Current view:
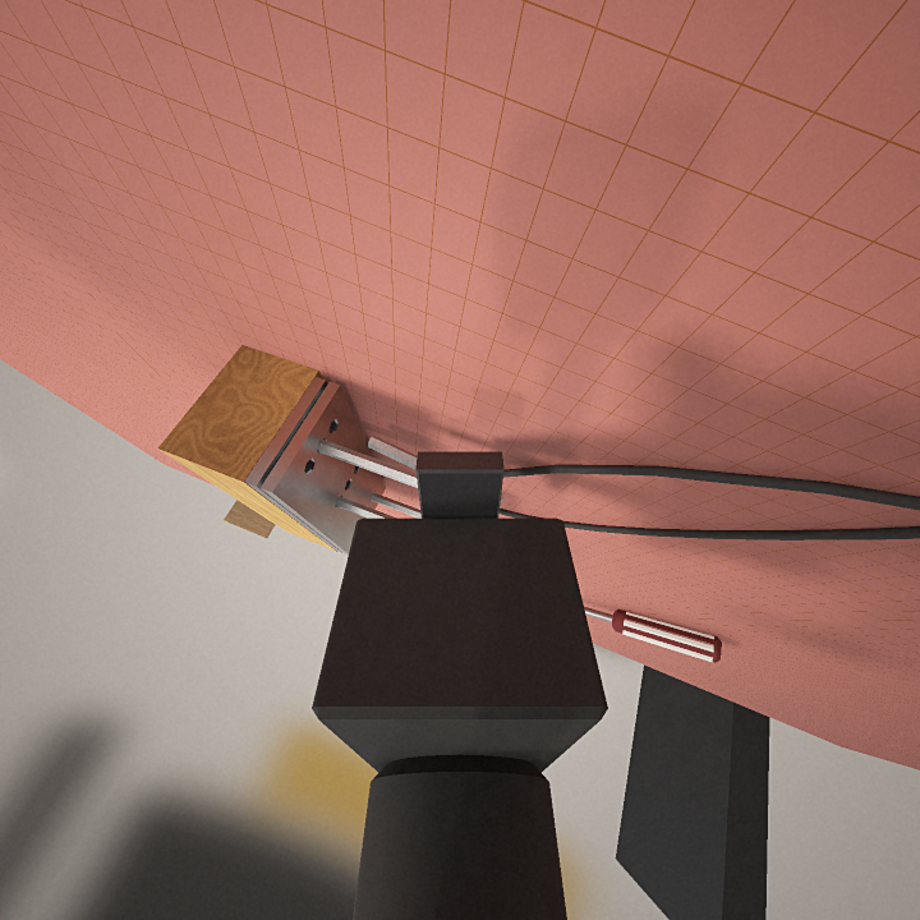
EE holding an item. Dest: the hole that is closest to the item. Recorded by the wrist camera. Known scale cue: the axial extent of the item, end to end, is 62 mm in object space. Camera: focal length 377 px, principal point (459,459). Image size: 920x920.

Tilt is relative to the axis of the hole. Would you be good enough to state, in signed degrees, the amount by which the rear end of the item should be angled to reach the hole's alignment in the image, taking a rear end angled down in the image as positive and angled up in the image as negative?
-5°
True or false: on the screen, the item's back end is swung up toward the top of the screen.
False
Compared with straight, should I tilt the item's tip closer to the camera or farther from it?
Closer to the camera.
